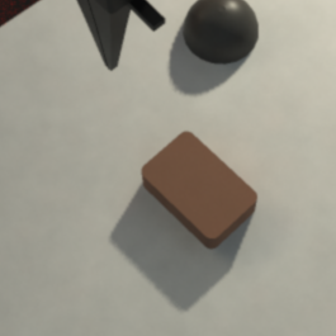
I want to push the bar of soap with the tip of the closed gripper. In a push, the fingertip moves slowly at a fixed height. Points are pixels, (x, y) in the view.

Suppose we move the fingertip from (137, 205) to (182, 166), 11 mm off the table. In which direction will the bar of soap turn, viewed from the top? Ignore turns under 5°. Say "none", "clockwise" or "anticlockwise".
clockwise
